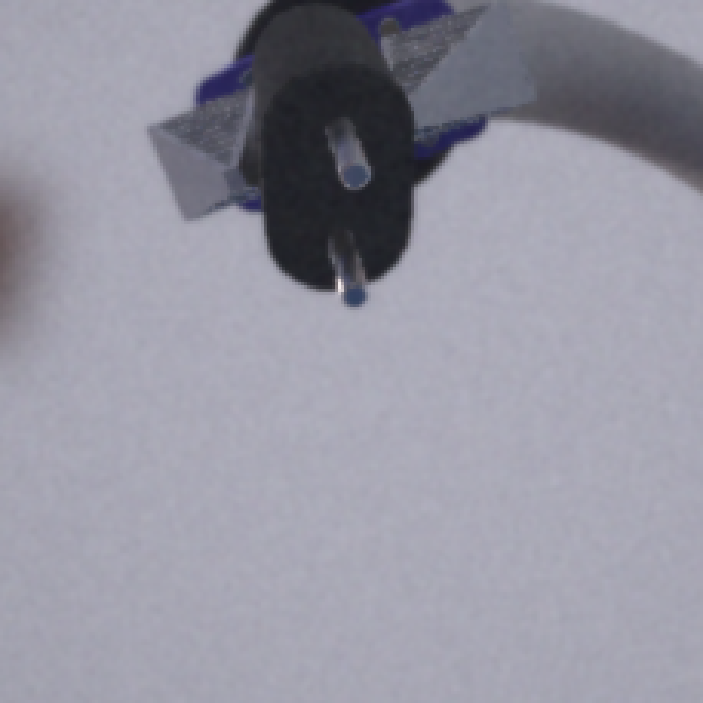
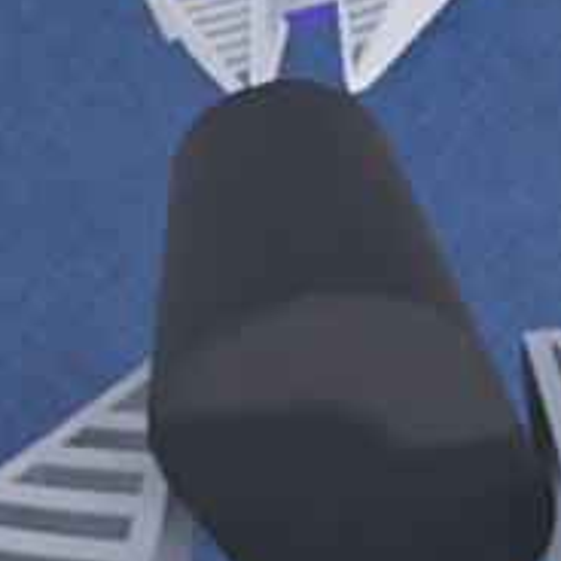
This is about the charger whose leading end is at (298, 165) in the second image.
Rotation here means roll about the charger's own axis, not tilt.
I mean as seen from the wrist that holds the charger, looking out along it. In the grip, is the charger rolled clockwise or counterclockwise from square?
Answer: Counterclockwise
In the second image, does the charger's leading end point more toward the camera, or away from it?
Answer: Away
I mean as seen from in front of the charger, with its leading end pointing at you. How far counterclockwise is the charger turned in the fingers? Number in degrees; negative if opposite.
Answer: -21
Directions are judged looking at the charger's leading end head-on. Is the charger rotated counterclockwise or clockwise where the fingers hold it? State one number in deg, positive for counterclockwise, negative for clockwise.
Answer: -21
